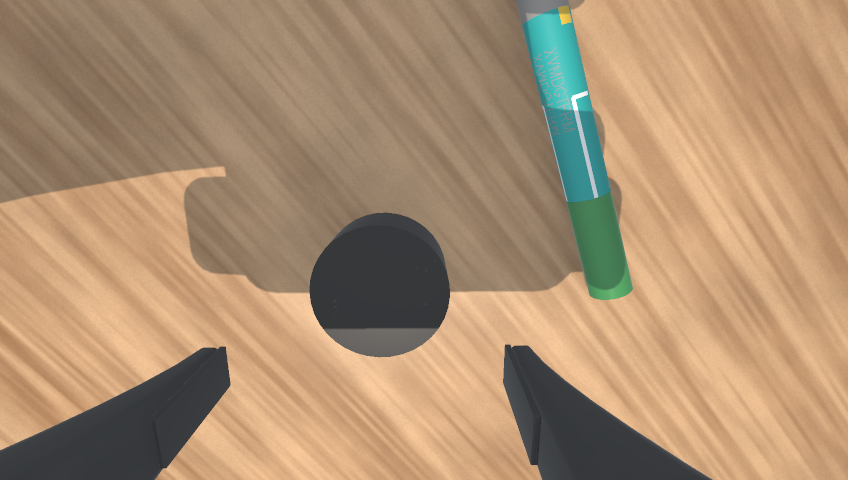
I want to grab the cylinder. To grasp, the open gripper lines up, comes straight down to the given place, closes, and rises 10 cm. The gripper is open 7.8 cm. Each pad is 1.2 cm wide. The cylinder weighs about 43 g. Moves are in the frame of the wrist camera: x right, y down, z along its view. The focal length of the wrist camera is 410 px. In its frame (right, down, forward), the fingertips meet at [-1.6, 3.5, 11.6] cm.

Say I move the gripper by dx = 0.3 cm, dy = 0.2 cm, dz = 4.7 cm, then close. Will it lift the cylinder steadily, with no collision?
No

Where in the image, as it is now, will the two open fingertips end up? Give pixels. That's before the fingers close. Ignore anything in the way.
[292, 334] and [488, 333]

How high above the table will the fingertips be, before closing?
1.1 cm

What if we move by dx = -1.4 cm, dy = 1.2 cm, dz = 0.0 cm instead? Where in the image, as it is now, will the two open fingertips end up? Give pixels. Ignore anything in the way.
[179, 408] and [454, 405]

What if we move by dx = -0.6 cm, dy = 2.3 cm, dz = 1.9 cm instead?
[239, 419] and [475, 417]

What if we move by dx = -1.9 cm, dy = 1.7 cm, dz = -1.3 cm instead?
[126, 448] and [437, 445]
